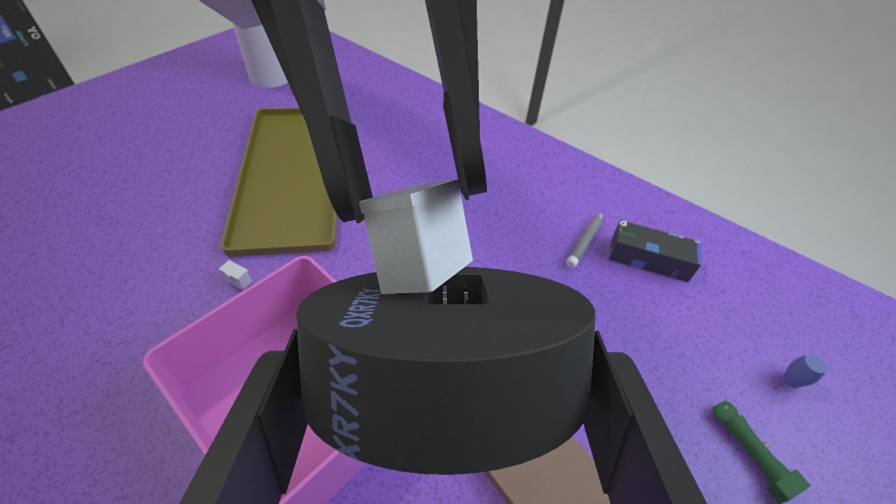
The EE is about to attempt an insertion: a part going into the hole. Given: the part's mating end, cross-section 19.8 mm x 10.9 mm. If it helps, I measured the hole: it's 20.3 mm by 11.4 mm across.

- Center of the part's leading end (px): (430, 276)
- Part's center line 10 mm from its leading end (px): (420, 227)
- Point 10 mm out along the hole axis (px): (456, 236)
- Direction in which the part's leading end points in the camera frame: [0.18, 0.96, 0.20]
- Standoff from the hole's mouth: 2 mm
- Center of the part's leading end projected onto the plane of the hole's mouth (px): (430, 285)

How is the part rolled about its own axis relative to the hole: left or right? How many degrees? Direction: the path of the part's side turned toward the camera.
26 degrees left

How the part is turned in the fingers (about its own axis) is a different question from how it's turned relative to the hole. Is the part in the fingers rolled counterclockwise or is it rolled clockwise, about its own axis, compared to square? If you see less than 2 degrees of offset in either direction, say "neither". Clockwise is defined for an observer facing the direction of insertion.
Clockwise

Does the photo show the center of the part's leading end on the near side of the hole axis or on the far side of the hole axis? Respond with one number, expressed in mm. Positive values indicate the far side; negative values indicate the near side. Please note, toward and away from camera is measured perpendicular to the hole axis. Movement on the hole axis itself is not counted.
2

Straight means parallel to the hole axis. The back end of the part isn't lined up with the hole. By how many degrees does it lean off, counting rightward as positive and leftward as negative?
-11°

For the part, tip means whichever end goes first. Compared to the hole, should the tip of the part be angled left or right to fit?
Left.
